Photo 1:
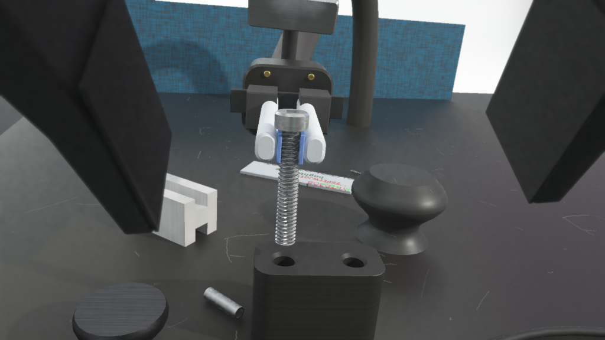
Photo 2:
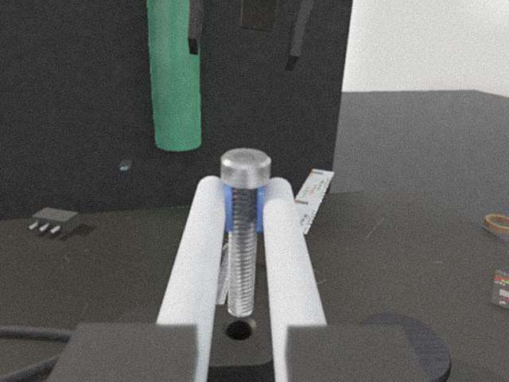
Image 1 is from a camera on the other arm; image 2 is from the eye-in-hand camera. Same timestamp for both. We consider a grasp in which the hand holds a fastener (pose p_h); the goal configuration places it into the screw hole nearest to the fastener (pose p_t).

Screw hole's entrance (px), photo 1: (284, 258)
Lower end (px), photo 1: (285, 241)
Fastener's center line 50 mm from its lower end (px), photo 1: (289, 159)
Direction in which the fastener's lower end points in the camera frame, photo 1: [-0.06, 0.95, 0.30]
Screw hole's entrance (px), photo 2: (239, 327)
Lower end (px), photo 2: (240, 308)
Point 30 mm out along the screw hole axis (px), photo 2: (240, 276)
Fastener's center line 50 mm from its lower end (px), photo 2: (243, 217)
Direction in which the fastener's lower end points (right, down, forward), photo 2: [-0.04, 0.89, 0.46]
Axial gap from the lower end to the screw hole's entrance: 11.5 mm
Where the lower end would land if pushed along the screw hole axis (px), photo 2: (240, 326)
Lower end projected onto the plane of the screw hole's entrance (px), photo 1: (283, 259)
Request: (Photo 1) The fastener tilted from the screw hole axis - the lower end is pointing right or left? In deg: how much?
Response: Right, 1.0°
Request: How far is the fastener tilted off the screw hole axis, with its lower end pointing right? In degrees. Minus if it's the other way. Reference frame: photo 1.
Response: +1.0
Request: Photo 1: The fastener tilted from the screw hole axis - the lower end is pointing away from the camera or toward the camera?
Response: Toward
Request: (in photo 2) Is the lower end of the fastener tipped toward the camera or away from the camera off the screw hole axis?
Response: Away
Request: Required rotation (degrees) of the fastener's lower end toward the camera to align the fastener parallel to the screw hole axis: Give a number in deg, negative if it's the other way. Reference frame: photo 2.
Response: +2.7
